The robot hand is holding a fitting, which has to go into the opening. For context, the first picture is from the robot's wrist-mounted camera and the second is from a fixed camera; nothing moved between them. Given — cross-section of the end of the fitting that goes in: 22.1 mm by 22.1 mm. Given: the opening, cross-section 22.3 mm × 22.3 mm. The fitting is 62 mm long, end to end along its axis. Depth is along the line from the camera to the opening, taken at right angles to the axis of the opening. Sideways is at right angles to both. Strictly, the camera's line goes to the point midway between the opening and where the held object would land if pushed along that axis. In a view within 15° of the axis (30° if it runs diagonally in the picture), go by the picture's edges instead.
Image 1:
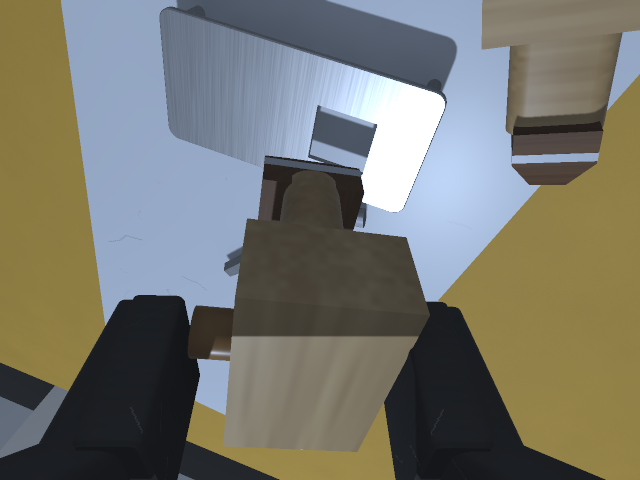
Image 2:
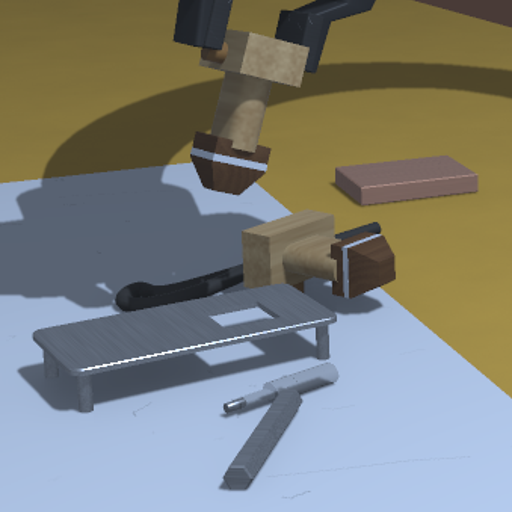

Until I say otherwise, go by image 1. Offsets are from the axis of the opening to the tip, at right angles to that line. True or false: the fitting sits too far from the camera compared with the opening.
False
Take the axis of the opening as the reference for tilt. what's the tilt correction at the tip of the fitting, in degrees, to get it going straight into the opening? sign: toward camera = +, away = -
+11°
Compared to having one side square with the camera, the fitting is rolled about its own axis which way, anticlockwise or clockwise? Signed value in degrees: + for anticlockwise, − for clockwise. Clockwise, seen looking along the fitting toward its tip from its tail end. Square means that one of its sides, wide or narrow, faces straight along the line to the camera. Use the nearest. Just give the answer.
-10
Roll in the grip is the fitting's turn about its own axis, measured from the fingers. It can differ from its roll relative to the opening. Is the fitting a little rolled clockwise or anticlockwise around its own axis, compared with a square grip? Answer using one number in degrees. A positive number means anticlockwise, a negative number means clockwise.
-7
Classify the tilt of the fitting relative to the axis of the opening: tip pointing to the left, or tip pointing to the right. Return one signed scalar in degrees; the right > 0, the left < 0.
-17
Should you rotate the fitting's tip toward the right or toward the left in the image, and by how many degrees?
Toward the right, 17°
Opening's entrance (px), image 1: [340, 141]
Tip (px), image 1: [305, 177]
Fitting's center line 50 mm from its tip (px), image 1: [308, 328]
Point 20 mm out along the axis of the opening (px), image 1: [324, 170]
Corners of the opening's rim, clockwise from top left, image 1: [317, 104], [377, 124], [362, 175], [307, 157]
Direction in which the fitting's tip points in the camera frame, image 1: [-0.04, -0.65, 0.76]
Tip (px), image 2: [221, 191]
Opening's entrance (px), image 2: [241, 314]
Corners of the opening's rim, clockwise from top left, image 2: [203, 312], [257, 301], [280, 317], [225, 328]
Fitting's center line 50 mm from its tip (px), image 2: [251, 67]
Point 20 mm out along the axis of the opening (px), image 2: [239, 265]
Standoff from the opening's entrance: 46.5 mm
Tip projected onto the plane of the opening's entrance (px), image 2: [227, 304]
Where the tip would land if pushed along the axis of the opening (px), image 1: [349, 105]
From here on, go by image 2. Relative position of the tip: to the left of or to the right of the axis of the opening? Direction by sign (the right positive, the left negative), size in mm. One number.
-5.3
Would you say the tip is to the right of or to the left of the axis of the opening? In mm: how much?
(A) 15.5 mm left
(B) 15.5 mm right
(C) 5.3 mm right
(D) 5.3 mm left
D
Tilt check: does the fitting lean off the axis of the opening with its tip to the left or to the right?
Left
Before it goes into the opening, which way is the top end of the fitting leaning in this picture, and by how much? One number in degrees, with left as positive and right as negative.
-16°
